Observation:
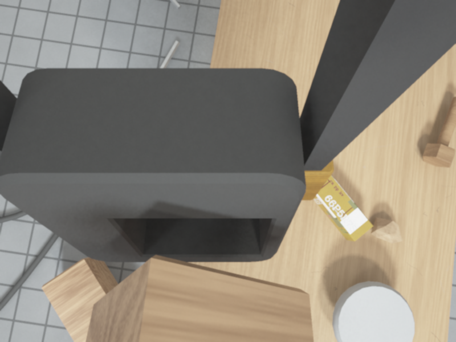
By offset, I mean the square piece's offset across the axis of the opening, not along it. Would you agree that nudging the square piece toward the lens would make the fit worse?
Yes
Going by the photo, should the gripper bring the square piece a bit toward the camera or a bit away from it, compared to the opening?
A bit away from the camera, 8.8 mm.
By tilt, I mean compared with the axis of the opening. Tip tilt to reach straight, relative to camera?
8.6° toward the camera.
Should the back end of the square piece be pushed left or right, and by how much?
Right, 2.0°
